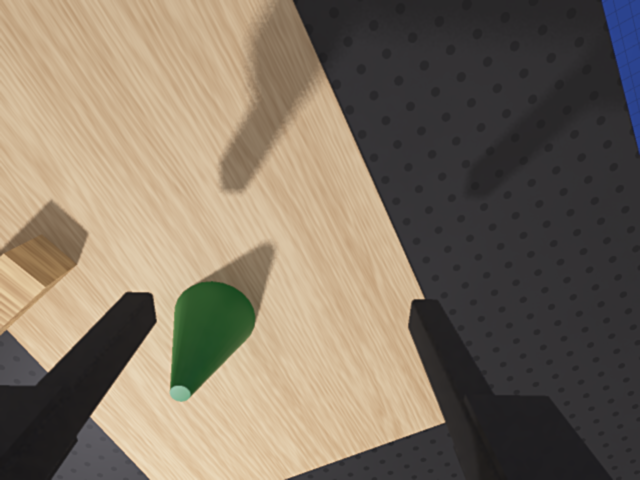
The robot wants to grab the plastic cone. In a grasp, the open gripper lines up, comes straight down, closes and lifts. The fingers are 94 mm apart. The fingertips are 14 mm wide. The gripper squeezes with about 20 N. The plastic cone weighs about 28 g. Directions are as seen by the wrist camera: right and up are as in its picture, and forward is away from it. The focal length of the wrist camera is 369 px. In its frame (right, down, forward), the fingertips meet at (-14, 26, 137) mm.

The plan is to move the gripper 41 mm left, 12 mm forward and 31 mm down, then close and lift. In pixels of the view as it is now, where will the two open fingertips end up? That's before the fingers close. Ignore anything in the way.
(65, 380) and (300, 385)

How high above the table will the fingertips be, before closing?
50 mm

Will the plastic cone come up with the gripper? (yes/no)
yes
